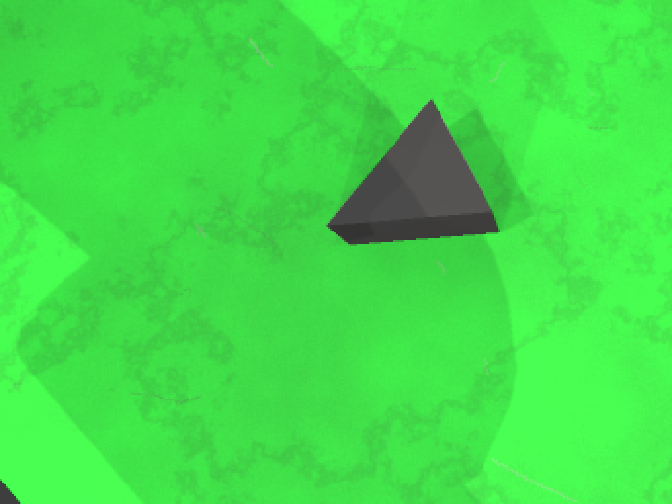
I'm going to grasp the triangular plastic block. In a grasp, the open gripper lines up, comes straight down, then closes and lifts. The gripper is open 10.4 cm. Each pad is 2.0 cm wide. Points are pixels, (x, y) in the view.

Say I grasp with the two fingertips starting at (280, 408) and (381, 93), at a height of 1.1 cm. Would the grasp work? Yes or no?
No
